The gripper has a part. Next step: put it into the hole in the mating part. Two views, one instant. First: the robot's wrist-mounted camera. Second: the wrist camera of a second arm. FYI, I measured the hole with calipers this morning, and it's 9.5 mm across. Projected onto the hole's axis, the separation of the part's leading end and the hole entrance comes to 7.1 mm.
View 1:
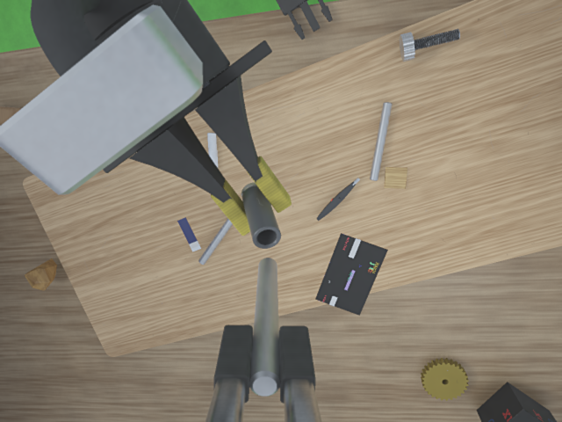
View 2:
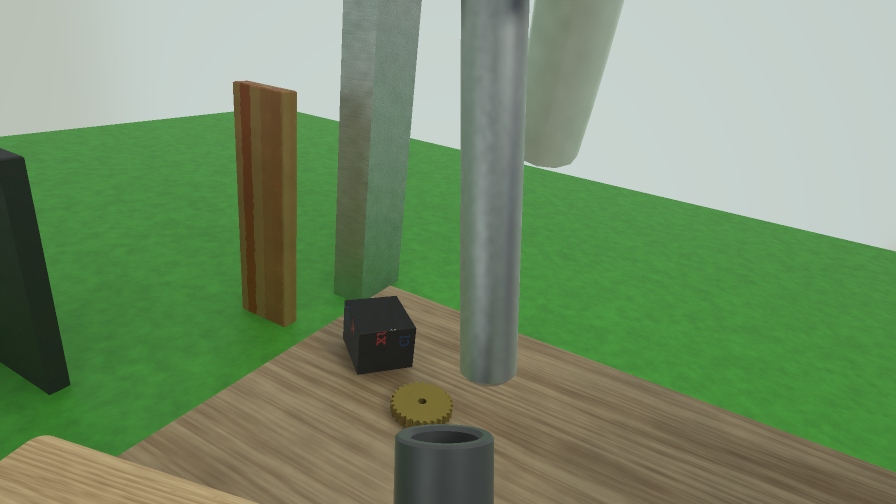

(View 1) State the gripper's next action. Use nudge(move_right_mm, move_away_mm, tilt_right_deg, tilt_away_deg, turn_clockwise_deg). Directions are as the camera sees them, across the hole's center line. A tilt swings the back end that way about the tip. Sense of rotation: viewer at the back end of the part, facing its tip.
nudge(3.1, -10.1, 7, 21, 0)
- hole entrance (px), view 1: [267, 238]
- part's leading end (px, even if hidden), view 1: [267, 265]
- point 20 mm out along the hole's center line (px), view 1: [275, 268]
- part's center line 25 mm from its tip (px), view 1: [267, 291]
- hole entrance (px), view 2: [444, 433]
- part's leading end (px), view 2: [487, 375]
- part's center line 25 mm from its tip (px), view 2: [490, 218]
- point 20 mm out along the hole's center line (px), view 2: [446, 289]
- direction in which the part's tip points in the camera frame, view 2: [0.00, 0.96, 0.28]
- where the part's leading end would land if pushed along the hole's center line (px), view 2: [487, 422]
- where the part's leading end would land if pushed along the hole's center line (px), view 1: [265, 255]

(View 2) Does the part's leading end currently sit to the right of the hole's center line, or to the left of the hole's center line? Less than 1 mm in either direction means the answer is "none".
right

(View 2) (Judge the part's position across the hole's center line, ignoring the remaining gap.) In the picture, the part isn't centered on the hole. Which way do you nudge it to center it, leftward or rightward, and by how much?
Leftward, 6.3 mm
